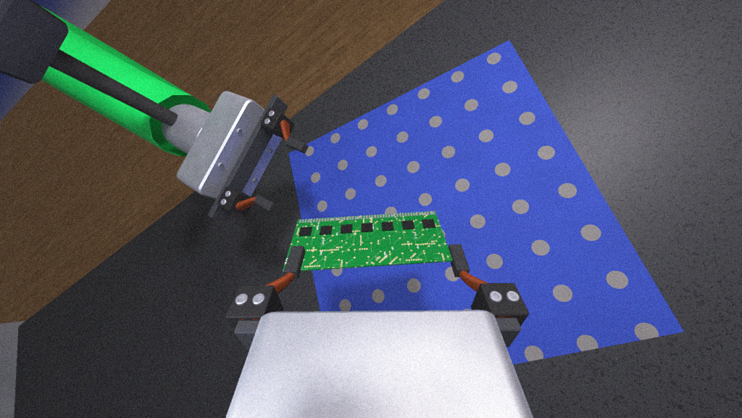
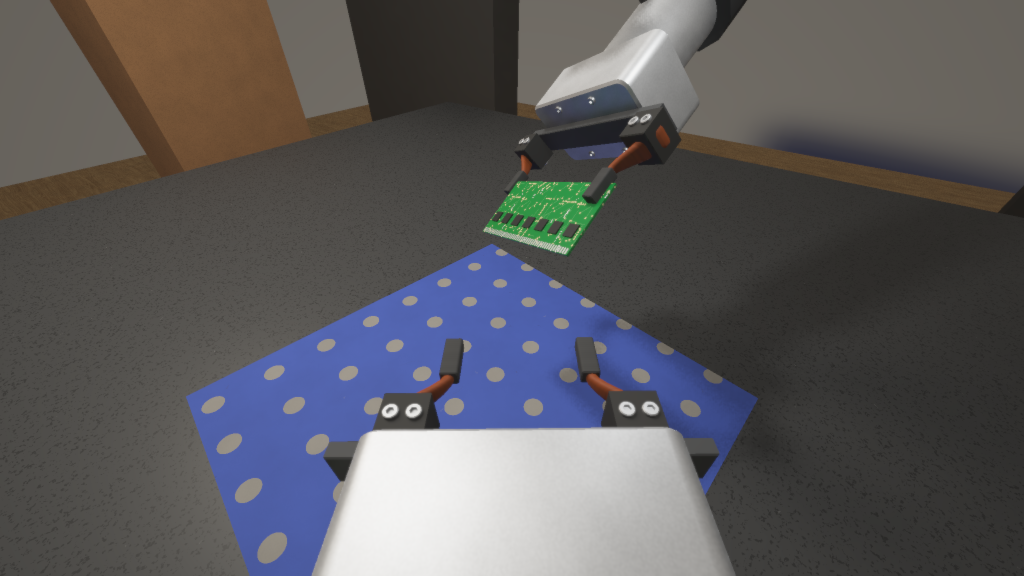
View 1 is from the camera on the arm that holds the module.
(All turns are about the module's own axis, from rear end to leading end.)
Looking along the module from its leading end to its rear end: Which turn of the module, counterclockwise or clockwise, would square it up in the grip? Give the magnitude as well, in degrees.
Counterclockwise, 2 degrees

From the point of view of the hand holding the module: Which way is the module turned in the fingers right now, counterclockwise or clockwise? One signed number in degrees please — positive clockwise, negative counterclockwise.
-2

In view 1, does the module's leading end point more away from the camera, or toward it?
Away

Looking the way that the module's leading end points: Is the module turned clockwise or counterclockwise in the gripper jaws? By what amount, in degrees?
Counterclockwise, 2 degrees
